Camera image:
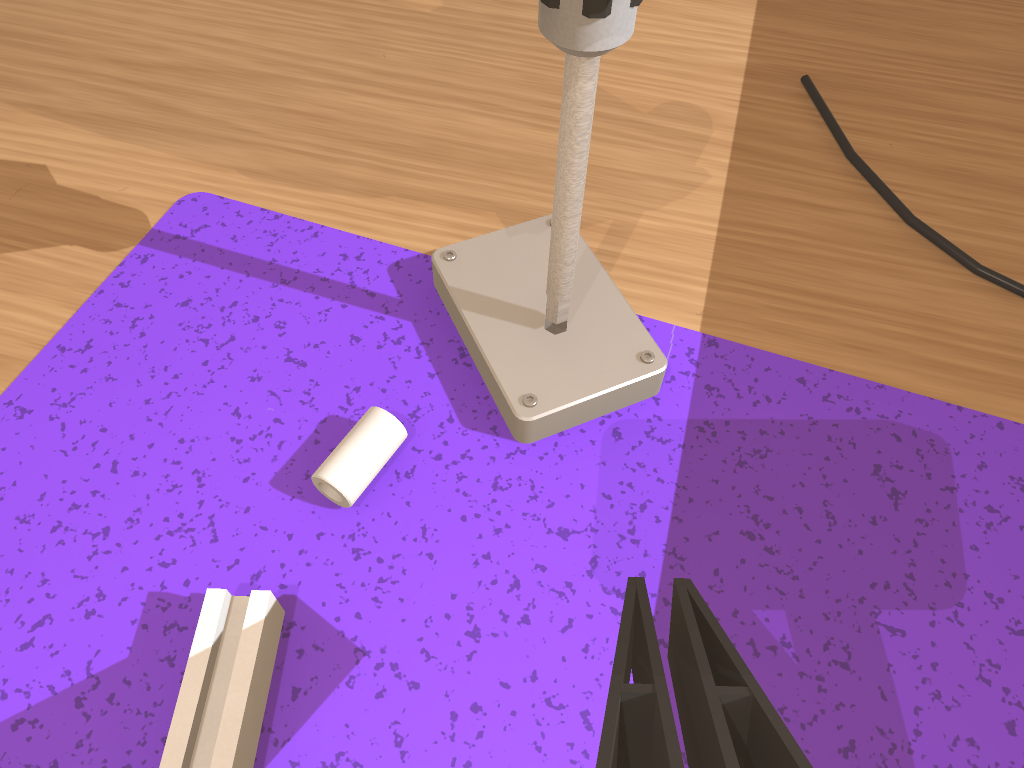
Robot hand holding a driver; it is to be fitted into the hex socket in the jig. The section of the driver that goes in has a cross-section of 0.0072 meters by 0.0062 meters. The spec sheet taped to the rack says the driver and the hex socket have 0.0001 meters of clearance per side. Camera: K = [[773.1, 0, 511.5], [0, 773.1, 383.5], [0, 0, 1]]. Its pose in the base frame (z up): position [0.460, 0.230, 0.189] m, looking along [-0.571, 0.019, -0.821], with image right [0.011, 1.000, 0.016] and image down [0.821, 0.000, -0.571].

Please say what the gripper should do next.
Turn the driver 3 degrees clockwise, as seen from its rear end. Then push it straight in.
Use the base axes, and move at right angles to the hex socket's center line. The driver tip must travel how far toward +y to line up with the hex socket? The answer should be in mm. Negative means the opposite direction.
0.0
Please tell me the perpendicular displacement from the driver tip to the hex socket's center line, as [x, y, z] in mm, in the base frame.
[0.0, 0.0, 0.0]
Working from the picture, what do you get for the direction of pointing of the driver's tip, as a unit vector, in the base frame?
[0.02, 0.00, -1.00]
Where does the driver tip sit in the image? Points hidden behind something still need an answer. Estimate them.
(556, 315)
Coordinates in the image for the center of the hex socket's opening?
(555, 325)
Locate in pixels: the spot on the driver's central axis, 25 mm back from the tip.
(562, 253)
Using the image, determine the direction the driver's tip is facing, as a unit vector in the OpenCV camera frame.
[-0.02, 0.59, 0.81]
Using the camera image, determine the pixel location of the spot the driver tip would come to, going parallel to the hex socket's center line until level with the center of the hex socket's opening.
(555, 325)
